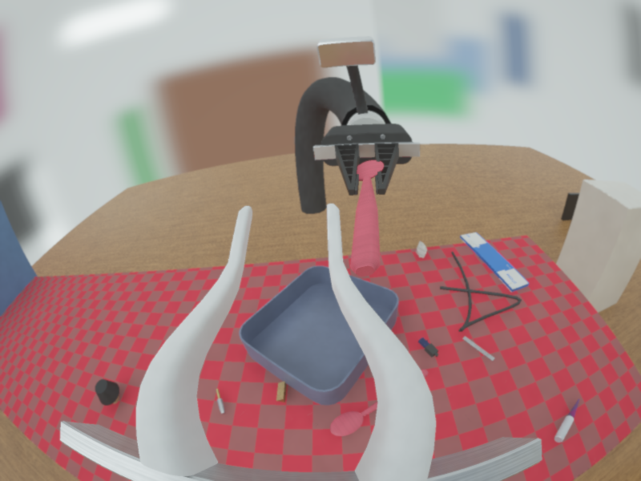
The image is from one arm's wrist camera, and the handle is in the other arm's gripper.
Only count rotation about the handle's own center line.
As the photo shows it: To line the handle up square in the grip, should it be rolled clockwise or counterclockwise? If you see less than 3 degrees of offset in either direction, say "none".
Clockwise

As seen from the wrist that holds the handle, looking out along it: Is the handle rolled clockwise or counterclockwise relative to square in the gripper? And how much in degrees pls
17 degrees clockwise

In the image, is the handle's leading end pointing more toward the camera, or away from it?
Toward

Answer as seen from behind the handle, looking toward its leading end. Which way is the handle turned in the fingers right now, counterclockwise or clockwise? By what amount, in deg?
17 degrees clockwise
